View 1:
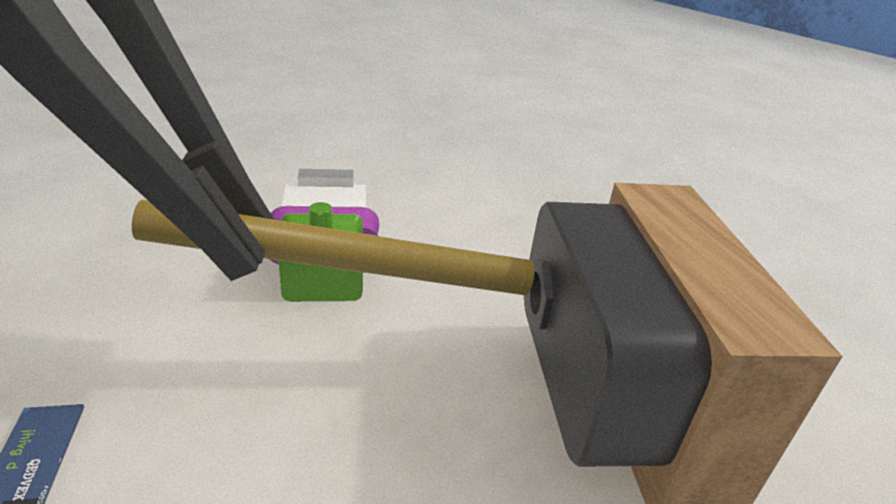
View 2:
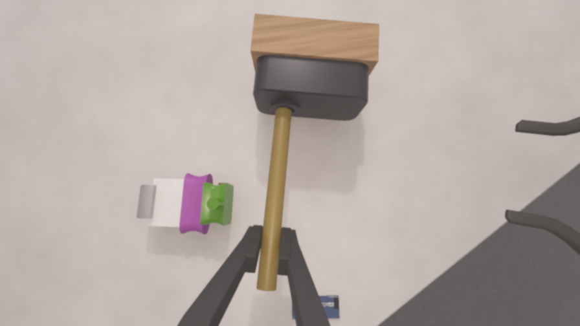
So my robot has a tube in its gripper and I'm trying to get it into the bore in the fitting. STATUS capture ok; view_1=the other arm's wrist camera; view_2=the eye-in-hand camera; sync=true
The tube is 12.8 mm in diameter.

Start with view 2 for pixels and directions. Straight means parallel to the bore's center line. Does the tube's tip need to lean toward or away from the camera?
It needs to lean toward the camera.
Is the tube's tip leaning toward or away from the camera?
It's leaning away from the camera.
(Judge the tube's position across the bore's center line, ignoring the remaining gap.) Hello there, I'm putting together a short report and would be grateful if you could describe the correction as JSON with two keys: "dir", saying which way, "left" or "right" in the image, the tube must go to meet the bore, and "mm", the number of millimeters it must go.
{"dir": "right", "mm": 1.1}
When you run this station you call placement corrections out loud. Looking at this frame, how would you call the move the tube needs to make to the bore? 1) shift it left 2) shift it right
2
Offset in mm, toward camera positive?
6.0 mm
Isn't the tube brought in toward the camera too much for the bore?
Yes
